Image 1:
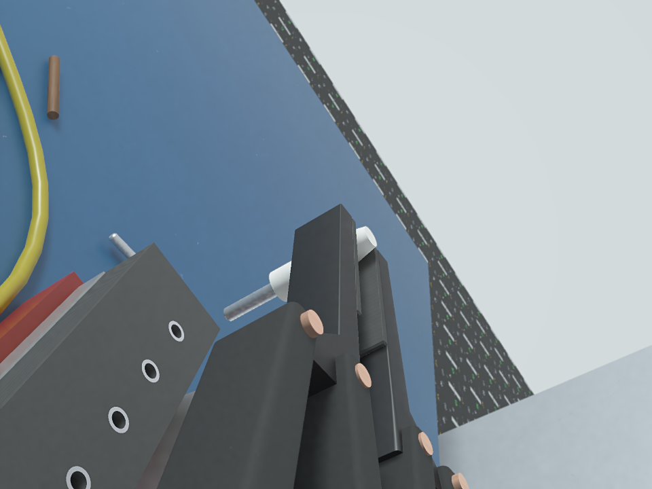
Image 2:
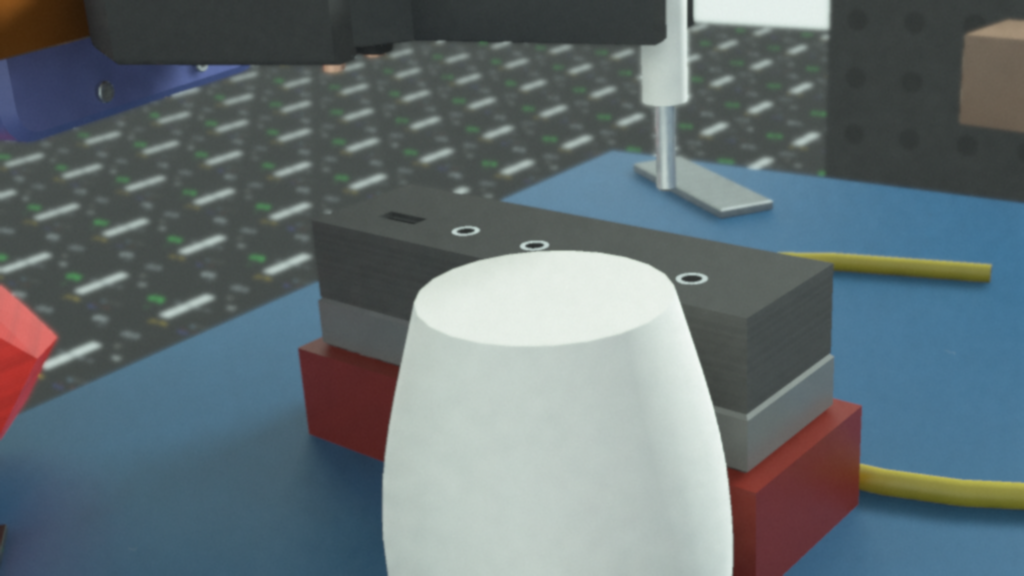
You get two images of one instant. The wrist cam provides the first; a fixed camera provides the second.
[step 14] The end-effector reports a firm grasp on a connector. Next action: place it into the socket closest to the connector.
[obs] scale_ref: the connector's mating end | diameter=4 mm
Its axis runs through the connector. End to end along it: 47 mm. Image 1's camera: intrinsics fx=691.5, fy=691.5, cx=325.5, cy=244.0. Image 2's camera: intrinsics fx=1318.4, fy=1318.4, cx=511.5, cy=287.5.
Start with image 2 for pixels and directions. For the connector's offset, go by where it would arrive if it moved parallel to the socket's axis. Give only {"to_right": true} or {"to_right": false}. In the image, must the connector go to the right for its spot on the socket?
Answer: {"to_right": true}

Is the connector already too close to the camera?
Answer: No

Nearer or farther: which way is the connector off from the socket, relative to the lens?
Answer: Farther
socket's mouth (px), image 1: (176, 331)
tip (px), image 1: (226, 315)
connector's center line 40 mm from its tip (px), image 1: (348, 248)
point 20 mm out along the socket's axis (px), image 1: (230, 301)
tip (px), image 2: (666, 189)
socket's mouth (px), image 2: (691, 278)
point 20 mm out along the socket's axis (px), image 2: (690, 184)
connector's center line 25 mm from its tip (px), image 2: (664, 65)
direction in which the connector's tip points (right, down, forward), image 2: [0.06, 0.93, 0.35]
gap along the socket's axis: 18.9 mm
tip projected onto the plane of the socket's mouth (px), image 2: (668, 277)
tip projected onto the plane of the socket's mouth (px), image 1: (174, 343)
